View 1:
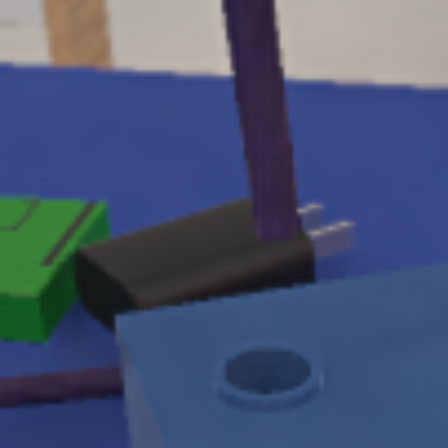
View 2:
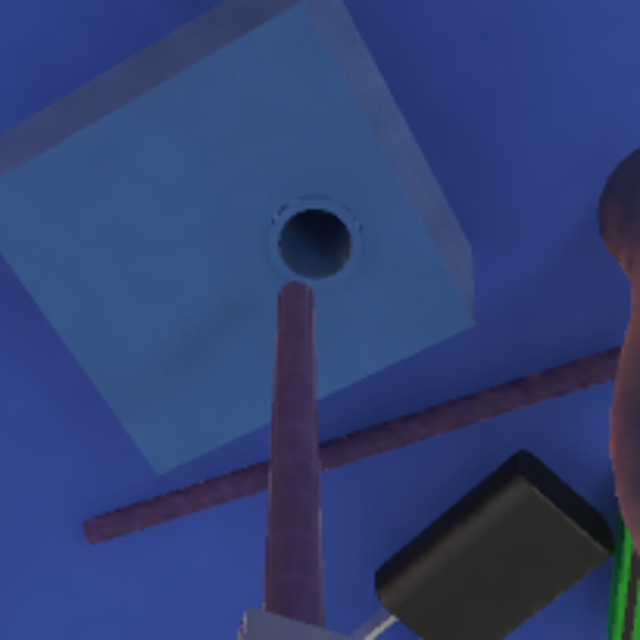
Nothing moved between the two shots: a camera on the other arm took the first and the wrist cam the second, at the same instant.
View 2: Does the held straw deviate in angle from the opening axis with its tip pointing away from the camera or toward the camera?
away
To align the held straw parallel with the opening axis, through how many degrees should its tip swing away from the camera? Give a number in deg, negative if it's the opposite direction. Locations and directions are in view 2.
-10
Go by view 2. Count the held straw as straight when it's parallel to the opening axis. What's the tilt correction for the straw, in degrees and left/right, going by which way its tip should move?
2° right
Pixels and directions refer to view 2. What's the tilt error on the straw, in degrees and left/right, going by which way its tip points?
2° left
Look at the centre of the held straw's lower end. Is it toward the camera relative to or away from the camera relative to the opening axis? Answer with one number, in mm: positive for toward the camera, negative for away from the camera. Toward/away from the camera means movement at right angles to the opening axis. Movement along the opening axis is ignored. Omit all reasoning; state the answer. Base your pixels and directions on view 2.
-0.9
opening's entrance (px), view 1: (267,370)
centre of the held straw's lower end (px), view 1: (278,229)
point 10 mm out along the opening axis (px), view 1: (265,310)
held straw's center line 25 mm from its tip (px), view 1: (254,49)
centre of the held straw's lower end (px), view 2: (295,299)
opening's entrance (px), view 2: (315,244)
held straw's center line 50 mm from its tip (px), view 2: (294,395)
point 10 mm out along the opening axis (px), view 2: (311,267)
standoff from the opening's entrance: 22.1 mm
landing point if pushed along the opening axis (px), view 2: (303,247)
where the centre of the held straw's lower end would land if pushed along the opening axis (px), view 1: (281,369)
